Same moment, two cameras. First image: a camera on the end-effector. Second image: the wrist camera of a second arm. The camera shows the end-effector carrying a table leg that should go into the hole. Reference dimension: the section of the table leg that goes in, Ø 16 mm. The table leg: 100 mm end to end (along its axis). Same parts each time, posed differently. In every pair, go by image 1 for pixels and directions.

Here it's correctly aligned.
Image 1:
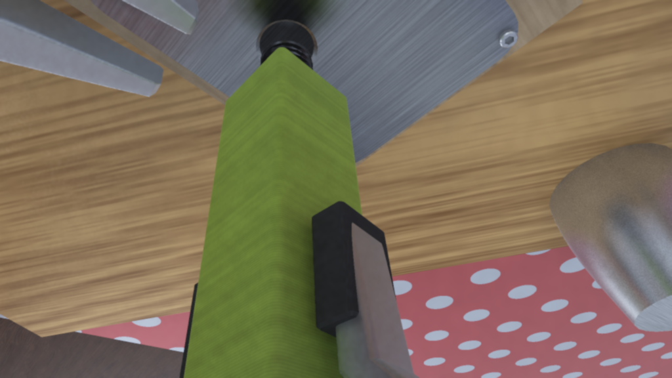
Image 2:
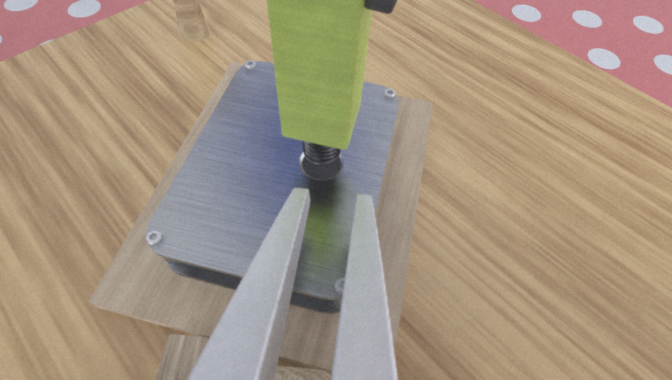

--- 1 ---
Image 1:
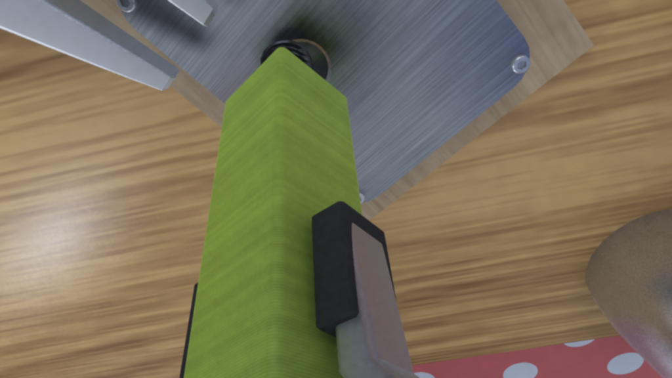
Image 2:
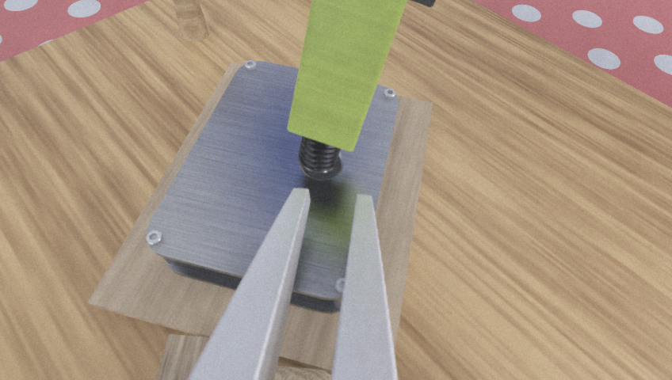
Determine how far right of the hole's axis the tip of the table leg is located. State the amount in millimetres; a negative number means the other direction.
-5.1
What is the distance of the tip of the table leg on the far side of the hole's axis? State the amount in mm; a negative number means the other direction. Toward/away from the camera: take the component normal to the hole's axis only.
-3.5
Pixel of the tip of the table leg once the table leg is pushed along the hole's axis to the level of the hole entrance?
(289, 54)
